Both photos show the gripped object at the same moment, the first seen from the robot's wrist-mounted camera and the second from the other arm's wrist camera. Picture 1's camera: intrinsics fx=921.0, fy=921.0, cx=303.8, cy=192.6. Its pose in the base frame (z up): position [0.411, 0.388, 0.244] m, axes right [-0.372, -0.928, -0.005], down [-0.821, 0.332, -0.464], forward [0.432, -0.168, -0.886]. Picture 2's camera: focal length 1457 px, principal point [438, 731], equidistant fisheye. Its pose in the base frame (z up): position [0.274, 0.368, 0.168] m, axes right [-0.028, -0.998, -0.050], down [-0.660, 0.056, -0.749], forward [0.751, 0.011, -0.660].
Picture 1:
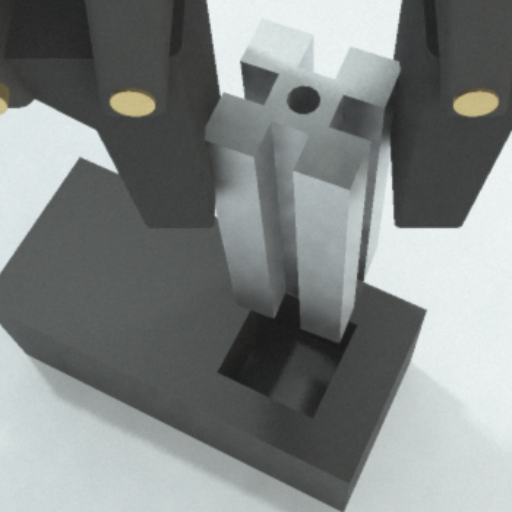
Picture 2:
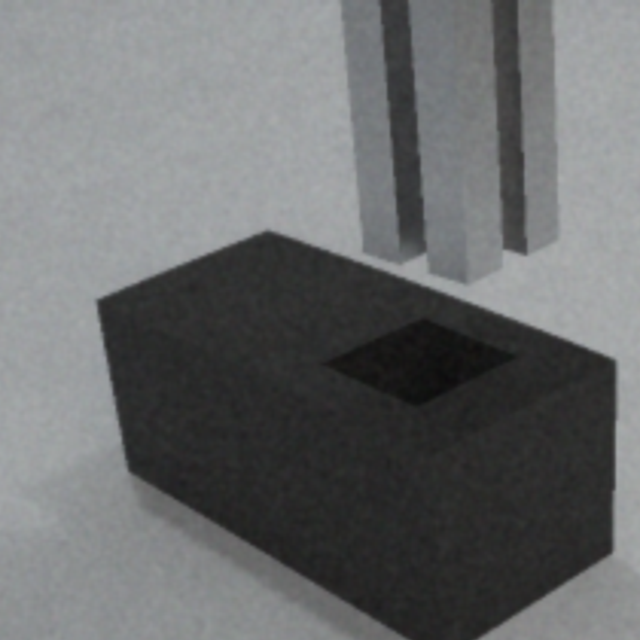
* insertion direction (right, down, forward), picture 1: [0.01, 0.46, 0.89]

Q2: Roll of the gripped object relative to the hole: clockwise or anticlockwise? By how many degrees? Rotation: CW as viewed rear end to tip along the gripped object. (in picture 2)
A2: anticlockwise, 4°

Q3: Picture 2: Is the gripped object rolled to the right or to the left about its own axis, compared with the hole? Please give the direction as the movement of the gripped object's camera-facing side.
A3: right
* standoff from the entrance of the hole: 14.6 mm
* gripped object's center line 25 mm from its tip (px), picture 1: [306, 216]

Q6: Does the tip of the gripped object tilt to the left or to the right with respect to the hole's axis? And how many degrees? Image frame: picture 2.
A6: right, 1°

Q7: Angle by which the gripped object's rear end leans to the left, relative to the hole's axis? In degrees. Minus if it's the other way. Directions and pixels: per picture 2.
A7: 1
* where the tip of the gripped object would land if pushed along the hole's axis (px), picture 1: [308, 303]
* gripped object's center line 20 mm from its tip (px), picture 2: [454, 116]
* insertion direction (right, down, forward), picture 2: [0.05, 0.75, 0.66]

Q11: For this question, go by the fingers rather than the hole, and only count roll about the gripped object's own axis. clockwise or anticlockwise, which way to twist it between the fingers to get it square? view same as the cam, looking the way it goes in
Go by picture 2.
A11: anticlockwise

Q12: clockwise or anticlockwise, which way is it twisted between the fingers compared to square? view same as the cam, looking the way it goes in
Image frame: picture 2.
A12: clockwise

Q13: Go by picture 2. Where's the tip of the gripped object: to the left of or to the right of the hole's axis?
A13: right
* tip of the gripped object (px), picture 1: [307, 275]

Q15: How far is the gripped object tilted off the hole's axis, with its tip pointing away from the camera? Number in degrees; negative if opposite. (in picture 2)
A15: 0

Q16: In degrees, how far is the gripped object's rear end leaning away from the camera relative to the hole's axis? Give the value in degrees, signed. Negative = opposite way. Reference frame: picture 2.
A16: 0
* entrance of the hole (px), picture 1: [288, 348]

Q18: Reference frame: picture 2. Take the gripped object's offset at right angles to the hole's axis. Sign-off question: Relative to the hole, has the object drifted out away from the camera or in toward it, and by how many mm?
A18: Out away from the camera, 7.2 mm

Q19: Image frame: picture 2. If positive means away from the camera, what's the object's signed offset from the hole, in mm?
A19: +7.2 mm
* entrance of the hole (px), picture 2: [419, 359]
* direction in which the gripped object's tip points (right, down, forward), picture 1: [0.01, 0.46, 0.89]
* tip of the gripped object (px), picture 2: [461, 246]
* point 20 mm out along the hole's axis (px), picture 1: [285, 312]
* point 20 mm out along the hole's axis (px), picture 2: [411, 232]
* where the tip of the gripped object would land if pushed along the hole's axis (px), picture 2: [465, 336]

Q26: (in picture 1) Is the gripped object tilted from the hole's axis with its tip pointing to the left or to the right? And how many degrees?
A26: 0°
